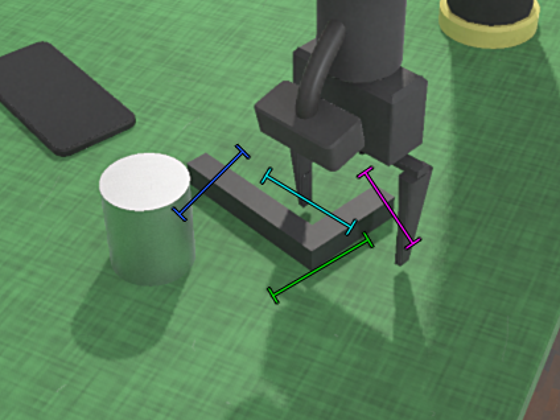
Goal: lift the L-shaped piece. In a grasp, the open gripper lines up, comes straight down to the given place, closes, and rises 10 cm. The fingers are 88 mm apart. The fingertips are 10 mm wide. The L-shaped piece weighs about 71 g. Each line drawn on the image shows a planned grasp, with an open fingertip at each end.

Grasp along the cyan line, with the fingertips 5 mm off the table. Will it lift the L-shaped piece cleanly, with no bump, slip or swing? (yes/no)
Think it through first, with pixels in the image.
Open fingertips: (266, 175) and (351, 227)
Way in: a finger hits the L-shaped piece at (357, 210).
Answer: no
